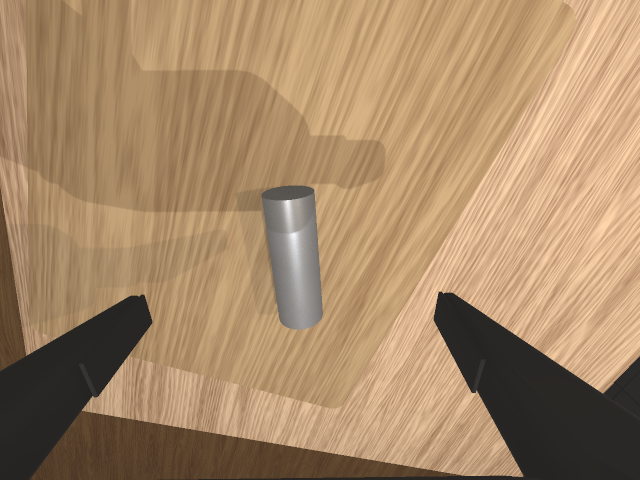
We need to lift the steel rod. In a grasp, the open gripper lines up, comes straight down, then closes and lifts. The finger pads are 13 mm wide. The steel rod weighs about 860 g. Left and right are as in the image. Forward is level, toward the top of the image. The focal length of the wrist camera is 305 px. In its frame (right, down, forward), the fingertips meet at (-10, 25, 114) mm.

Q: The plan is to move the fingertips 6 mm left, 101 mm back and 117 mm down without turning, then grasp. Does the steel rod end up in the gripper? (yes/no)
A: no
